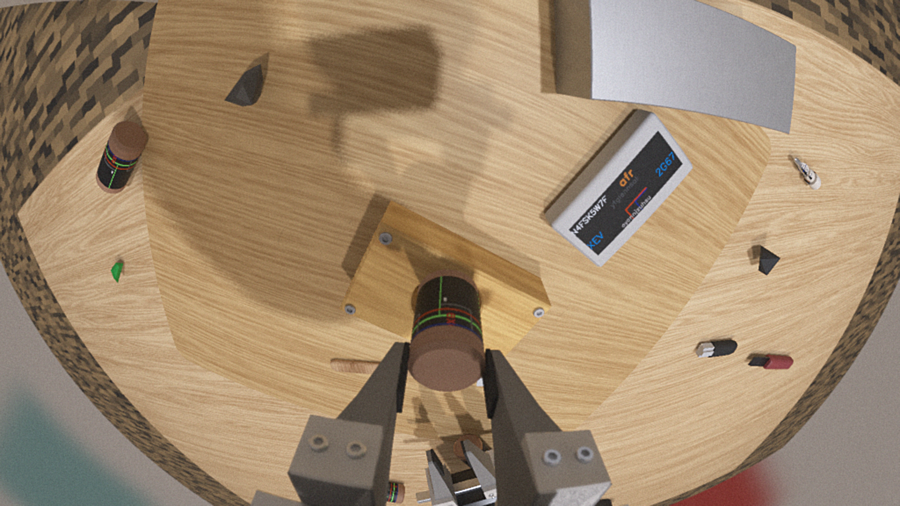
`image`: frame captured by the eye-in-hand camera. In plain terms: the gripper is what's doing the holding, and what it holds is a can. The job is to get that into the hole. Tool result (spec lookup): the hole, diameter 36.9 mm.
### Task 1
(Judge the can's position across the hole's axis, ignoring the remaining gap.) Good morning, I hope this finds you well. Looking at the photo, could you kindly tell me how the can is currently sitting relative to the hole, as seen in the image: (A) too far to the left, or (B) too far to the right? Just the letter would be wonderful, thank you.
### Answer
B
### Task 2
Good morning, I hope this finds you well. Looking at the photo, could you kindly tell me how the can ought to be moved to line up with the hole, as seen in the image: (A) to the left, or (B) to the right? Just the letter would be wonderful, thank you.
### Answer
A
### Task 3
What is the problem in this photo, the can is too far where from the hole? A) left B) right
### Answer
B
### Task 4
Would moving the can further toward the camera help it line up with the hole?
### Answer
No
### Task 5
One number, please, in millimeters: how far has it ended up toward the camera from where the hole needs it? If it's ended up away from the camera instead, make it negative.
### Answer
+15.6 mm
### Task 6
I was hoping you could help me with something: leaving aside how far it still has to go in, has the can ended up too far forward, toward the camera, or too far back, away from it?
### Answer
forward
